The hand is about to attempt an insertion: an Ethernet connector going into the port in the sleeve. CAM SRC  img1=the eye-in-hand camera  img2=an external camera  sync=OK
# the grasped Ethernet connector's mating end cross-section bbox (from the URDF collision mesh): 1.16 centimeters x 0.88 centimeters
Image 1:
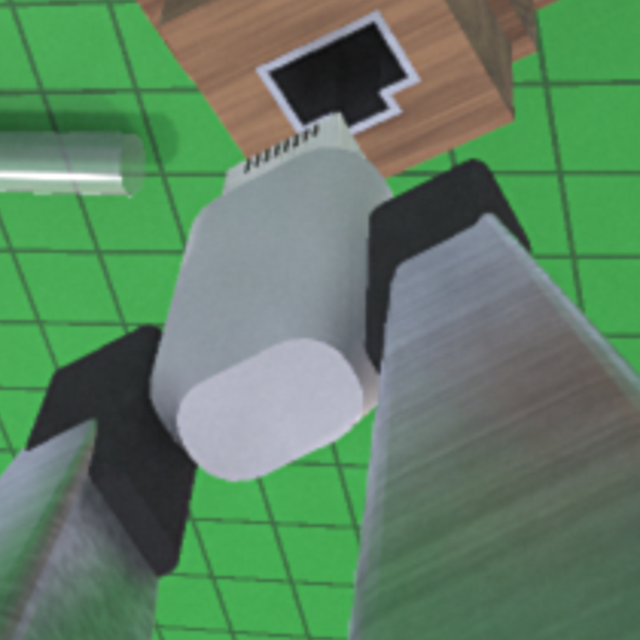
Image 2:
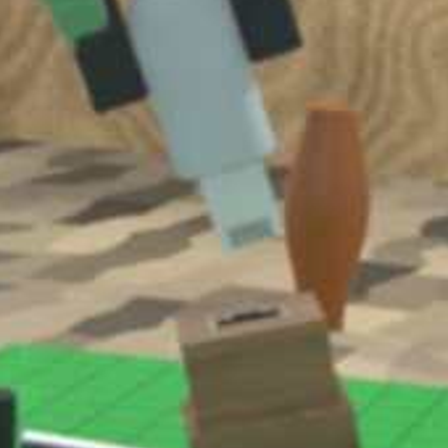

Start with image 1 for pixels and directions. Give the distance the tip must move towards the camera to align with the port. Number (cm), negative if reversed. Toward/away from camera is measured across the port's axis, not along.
0.27
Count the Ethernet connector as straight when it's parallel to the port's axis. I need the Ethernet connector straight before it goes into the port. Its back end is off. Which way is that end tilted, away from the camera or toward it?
Toward the camera.
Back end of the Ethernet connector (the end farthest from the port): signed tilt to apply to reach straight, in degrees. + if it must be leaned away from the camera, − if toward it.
12.4°
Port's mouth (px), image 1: (338,74)
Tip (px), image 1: (301,170)
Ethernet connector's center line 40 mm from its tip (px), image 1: (277,353)
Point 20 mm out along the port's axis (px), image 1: (325,183)
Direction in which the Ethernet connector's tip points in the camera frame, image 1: [0.00, -0.37, 0.93]
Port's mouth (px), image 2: (248,318)
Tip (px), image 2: (252,237)
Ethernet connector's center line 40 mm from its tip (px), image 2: (182,28)
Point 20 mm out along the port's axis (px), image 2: (226,209)
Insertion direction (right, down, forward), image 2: [0.17, 0.95, 0.26]
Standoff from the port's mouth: 1.40 cm
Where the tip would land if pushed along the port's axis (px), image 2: (266,313)
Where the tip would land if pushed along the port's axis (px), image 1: (311,95)
